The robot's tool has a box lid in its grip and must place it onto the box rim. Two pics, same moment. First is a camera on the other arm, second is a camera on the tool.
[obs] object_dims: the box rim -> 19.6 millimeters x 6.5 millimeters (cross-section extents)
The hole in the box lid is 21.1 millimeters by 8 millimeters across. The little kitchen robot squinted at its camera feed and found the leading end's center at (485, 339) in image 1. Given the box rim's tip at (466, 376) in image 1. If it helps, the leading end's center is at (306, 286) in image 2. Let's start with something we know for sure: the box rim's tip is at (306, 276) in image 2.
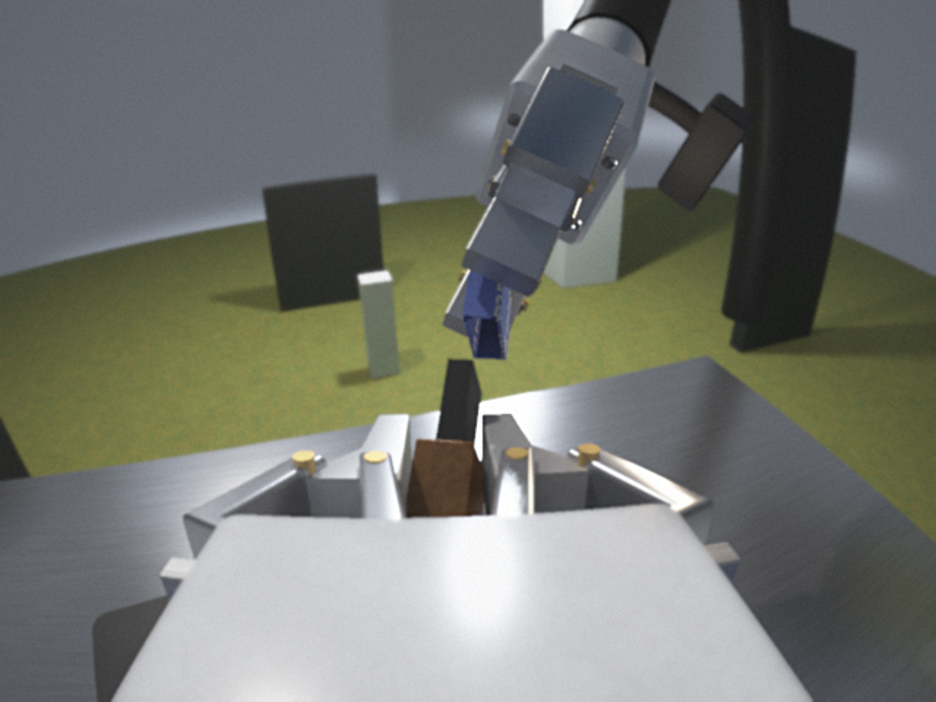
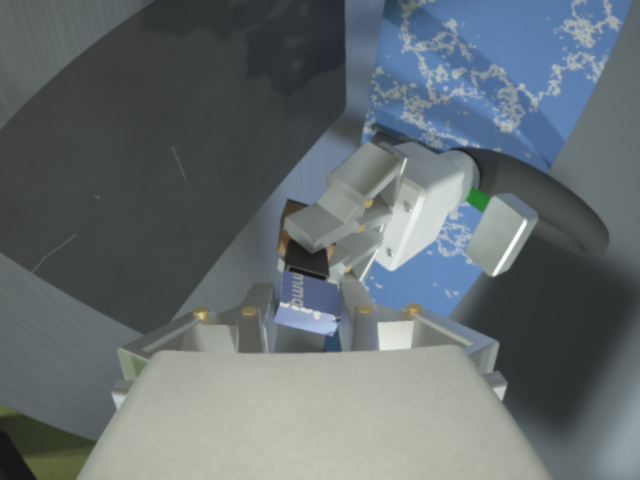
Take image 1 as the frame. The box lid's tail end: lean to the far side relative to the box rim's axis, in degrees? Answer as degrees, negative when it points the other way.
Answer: 0
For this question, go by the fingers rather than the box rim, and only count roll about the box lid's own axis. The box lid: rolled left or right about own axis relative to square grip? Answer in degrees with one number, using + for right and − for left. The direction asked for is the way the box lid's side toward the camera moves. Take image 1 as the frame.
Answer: -20
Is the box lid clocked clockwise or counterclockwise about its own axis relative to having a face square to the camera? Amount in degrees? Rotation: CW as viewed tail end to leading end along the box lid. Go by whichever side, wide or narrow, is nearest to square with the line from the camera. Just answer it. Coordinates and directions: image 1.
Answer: 10 degrees clockwise
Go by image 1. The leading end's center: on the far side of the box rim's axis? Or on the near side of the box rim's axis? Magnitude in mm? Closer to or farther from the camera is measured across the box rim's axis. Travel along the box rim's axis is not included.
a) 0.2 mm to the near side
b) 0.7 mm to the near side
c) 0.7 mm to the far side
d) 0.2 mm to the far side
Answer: c
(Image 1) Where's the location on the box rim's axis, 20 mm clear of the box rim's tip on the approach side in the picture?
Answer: (474, 314)
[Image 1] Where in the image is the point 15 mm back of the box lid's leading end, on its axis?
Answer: (491, 296)
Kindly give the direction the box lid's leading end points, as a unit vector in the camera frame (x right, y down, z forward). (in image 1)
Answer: [-0.12, 0.86, -0.49]
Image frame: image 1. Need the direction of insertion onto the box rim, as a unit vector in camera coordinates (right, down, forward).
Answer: [-0.12, 0.86, -0.49]
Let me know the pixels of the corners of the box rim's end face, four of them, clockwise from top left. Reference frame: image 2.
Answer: (287, 264), (329, 276), (324, 287), (283, 276)
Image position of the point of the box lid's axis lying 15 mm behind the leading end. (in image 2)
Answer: (307, 310)
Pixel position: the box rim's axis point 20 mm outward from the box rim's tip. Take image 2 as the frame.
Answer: (307, 305)
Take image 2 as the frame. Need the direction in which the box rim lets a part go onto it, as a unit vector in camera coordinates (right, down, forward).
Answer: [-0.04, -0.50, 0.87]
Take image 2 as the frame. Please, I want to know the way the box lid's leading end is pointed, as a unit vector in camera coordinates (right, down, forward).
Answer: [-0.04, -0.50, 0.87]
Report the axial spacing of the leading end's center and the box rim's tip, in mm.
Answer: 12.7
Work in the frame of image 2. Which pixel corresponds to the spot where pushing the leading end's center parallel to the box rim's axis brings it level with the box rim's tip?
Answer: (306, 268)
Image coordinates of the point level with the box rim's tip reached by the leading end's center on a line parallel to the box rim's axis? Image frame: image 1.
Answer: (480, 379)
